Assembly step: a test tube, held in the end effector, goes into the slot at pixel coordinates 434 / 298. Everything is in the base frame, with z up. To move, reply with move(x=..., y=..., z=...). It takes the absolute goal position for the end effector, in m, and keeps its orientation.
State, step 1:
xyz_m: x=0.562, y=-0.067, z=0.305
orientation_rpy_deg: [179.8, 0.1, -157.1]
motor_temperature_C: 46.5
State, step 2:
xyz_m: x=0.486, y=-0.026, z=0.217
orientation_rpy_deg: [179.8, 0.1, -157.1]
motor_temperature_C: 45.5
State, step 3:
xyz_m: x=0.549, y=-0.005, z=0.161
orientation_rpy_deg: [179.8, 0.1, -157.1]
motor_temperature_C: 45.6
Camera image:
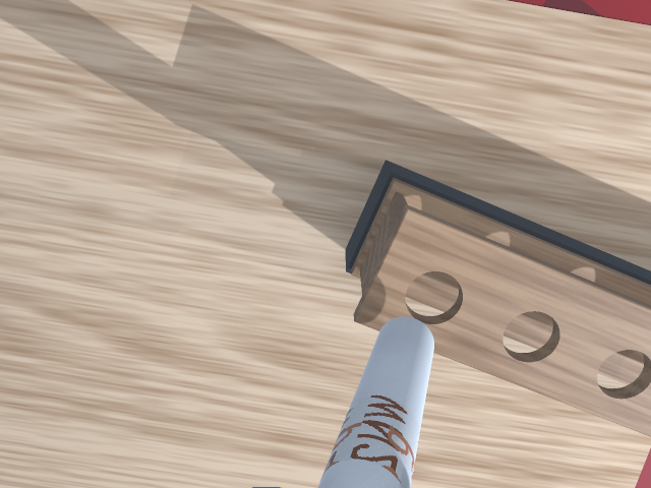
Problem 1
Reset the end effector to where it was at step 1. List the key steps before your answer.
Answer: Now at x=0.549, y=-0.005, z=0.161
Move by x=0.013, y=-0.062, z=0.144
x: 0.549 + 0.013 = 0.562
y: -0.005 - 0.062 = -0.067
z: 0.161 + 0.144 = 0.305
Answer: move(x=0.562, y=-0.067, z=0.305)
